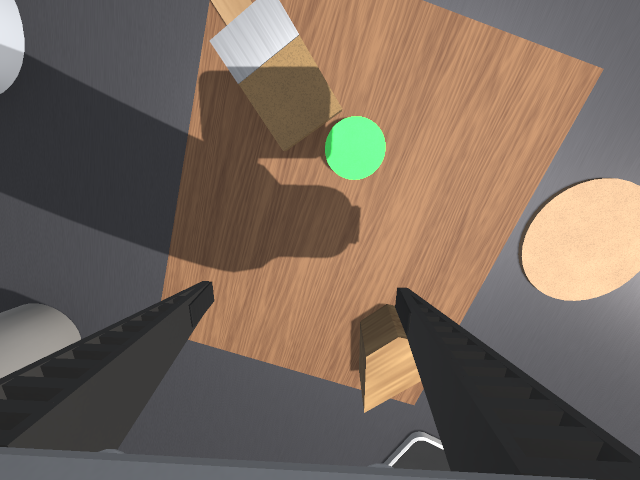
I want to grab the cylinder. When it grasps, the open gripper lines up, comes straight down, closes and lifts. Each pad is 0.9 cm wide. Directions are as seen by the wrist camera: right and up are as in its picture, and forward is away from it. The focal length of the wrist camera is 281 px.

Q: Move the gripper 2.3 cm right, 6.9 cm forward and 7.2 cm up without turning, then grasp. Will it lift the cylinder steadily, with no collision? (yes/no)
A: yes

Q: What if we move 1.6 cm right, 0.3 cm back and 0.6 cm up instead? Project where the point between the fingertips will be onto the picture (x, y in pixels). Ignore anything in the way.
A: (342, 279)
